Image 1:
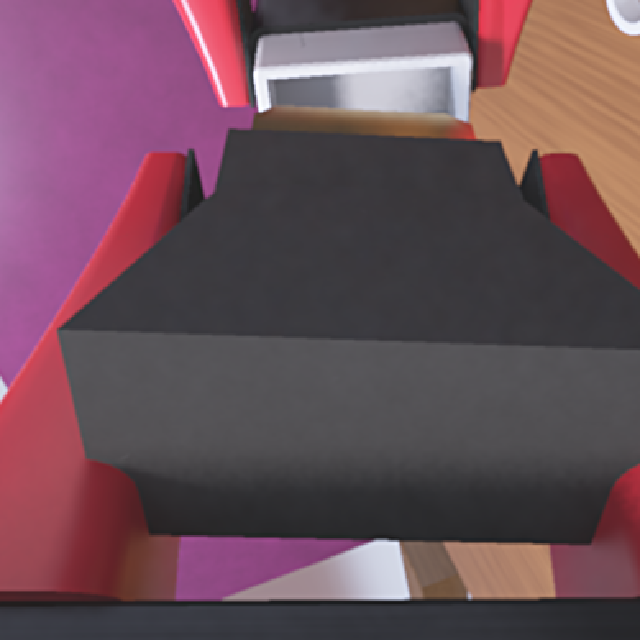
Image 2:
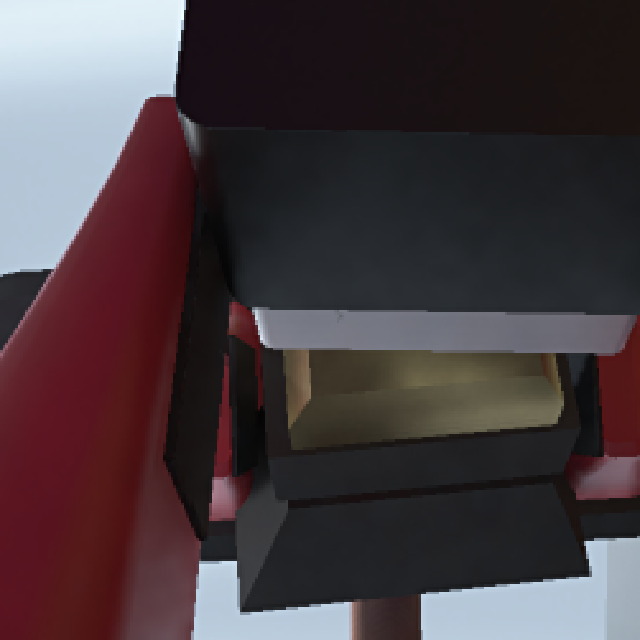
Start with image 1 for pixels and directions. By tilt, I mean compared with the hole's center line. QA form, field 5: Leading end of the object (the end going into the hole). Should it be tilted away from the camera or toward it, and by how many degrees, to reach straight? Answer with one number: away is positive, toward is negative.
-3°
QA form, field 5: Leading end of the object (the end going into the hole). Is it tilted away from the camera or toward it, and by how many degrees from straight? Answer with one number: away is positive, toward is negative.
3°
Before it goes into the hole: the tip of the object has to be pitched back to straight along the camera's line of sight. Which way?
Toward the lens
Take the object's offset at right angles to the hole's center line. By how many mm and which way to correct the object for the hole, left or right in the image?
1.4 mm right
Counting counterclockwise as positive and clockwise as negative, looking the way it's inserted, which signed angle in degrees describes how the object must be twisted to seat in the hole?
7°
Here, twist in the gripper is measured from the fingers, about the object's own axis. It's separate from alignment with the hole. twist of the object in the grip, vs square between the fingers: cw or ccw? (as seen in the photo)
cw
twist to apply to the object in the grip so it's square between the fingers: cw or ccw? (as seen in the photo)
ccw
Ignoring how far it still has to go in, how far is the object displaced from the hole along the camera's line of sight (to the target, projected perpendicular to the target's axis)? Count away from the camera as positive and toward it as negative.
-1.8 mm
